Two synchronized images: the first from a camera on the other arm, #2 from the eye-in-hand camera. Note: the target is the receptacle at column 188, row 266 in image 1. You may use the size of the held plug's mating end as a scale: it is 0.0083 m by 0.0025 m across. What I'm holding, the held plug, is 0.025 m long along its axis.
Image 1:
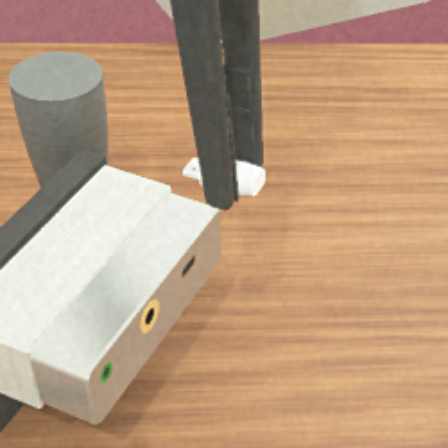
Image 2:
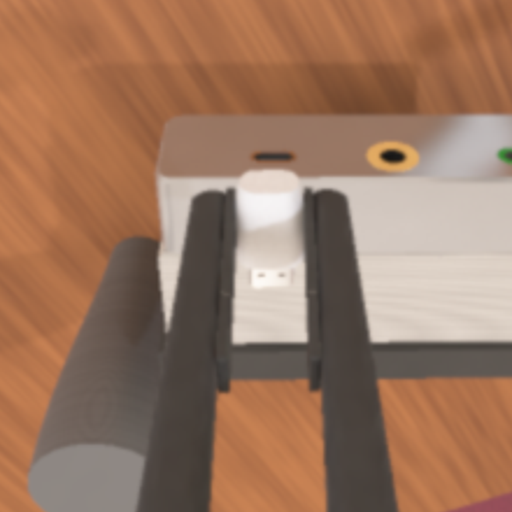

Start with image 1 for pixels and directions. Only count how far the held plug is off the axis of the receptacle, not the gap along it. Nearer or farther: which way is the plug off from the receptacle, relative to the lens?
Nearer
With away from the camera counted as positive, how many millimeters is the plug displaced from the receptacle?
-30.7 mm
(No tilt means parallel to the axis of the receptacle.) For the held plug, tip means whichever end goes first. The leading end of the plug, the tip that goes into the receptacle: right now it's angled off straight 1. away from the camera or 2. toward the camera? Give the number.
1
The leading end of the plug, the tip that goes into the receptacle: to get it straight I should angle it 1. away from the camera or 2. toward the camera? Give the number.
2
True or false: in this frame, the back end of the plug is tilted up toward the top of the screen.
True
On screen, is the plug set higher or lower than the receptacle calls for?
higher
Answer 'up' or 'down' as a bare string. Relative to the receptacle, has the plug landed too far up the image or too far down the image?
up
